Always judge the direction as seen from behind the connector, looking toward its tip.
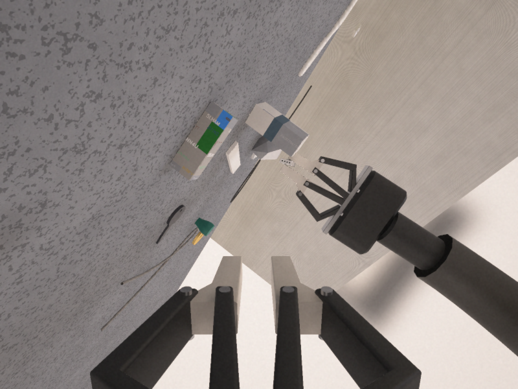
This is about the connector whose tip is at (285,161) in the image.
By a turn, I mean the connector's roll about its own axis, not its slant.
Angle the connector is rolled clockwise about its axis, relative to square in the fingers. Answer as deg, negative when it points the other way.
+18
